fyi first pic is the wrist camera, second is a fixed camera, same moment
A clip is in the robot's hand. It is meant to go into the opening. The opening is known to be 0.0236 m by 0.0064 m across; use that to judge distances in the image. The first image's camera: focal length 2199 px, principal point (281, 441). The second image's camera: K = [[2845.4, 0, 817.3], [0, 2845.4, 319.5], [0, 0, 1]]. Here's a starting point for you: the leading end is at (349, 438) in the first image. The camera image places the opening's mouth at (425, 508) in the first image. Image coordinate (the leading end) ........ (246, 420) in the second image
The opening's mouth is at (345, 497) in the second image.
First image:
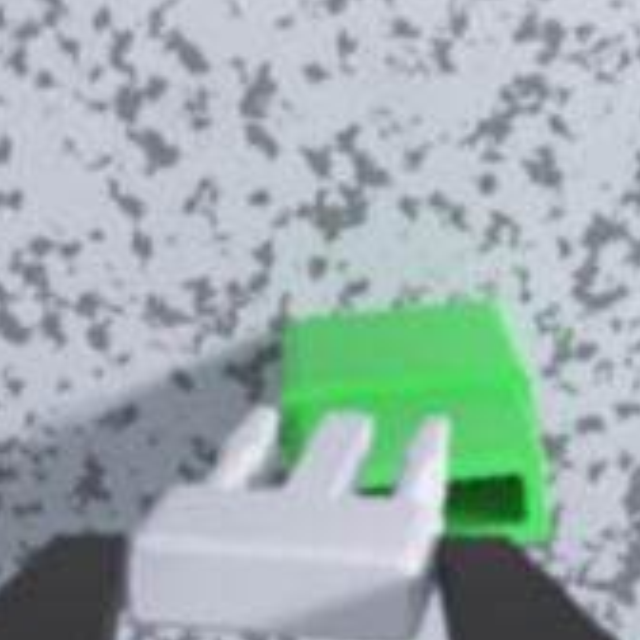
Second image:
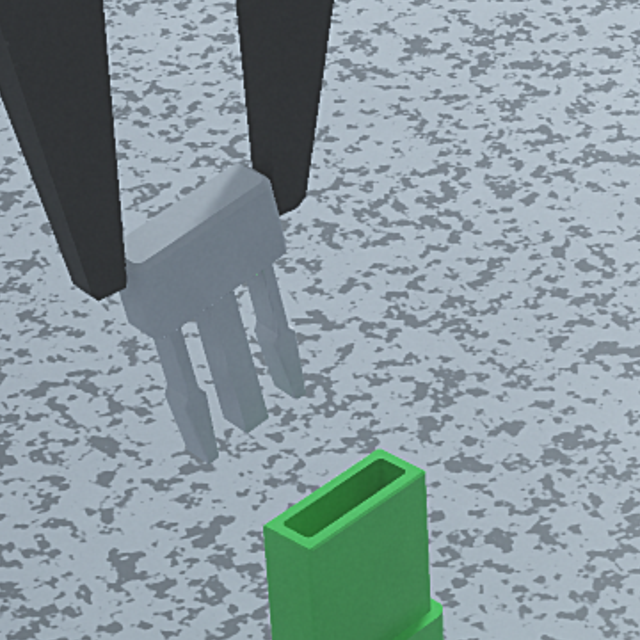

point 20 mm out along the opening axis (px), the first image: (436, 568)
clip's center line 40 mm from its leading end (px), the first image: (277, 575)
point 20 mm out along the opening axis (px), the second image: (339, 398)
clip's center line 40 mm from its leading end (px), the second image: (194, 234)
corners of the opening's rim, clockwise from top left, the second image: (280, 523), (380, 457), (408, 471), (309, 539)
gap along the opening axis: 14 mm
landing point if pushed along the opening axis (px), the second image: (252, 488)
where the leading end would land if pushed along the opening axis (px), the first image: (346, 402)

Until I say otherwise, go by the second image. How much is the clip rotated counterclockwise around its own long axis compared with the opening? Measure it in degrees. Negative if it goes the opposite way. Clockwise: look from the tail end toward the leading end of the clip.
-6

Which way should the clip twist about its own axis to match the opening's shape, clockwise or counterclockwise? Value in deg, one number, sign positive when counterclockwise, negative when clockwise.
6

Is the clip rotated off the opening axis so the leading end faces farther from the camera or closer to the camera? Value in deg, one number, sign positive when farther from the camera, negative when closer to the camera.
8

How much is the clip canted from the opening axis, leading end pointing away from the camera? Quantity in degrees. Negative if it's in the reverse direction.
8

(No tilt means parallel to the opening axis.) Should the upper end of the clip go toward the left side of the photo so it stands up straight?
No

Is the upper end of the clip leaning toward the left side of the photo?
Yes

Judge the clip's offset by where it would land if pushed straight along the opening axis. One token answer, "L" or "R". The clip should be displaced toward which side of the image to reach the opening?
R

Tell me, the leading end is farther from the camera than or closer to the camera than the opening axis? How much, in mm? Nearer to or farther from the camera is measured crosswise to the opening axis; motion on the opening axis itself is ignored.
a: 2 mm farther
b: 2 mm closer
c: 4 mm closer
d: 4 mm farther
d

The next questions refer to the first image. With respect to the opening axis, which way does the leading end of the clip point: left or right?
right
